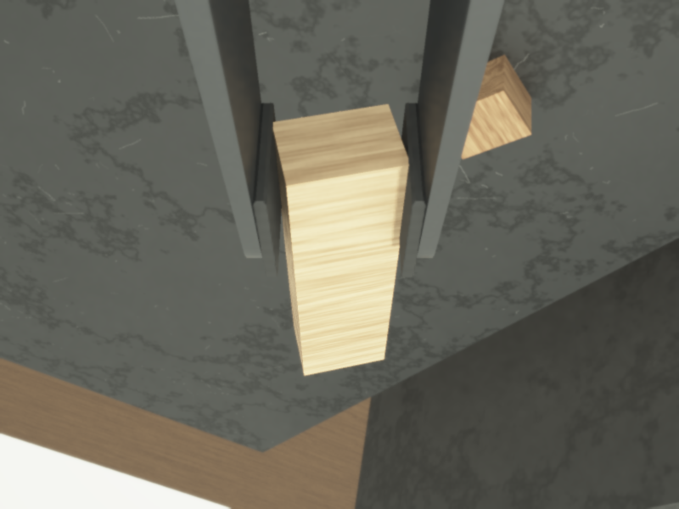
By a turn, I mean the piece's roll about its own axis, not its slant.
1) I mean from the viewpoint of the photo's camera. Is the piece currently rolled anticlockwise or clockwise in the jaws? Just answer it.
Anticlockwise
